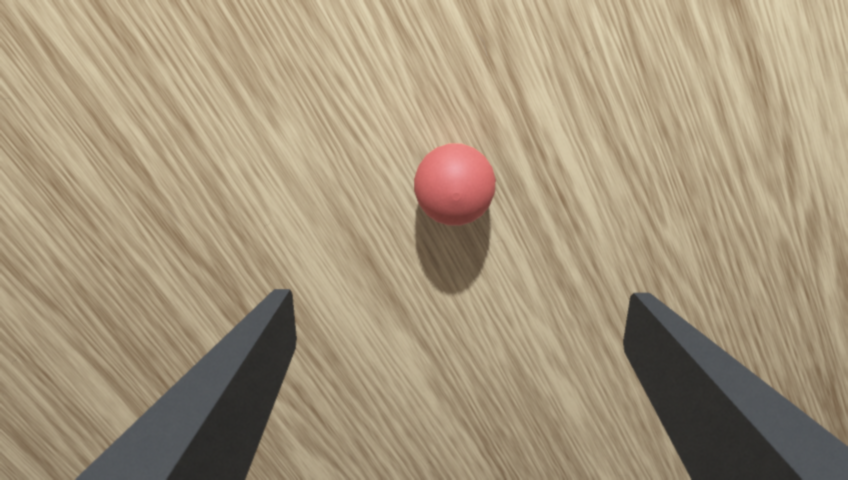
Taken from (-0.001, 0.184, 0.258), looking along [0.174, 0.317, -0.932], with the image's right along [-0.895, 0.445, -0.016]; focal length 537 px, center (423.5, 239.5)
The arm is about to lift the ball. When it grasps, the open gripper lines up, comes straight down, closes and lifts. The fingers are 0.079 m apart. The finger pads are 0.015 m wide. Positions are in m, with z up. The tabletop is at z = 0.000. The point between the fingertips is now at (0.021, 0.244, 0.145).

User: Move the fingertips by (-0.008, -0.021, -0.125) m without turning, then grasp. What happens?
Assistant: A finger catches its edge, and pushes it aside.

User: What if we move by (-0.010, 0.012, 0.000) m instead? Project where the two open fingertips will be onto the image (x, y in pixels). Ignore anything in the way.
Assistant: (357, 340) and (684, 343)

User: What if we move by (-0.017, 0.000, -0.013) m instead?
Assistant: (364, 265) and (675, 267)

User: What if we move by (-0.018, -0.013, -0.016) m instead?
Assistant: (345, 216) and (658, 218)
